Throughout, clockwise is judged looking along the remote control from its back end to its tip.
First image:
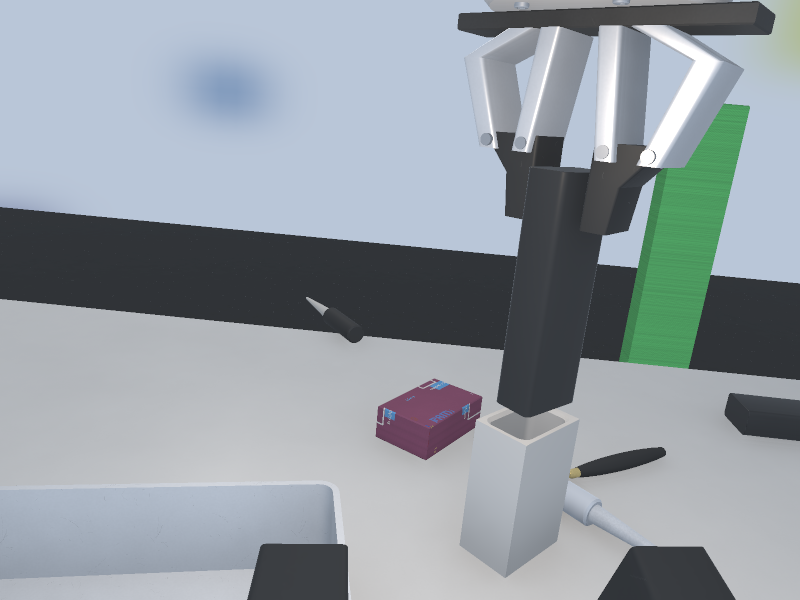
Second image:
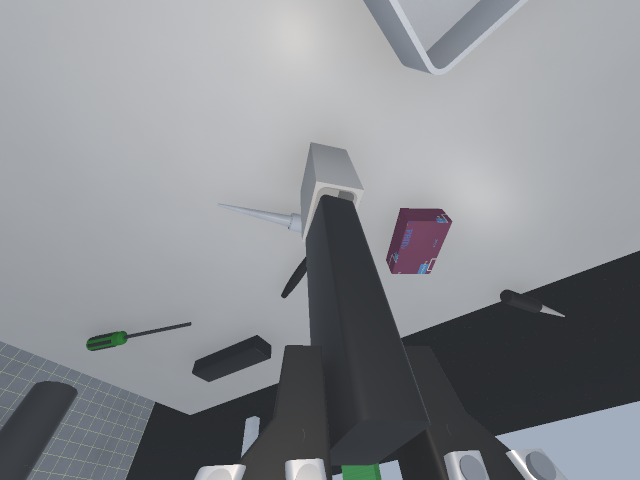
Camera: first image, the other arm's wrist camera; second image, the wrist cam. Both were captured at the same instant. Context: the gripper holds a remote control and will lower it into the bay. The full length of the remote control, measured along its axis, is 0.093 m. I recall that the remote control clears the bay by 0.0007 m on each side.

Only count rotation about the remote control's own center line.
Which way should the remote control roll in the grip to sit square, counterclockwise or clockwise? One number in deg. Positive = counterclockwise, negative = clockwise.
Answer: 10.3
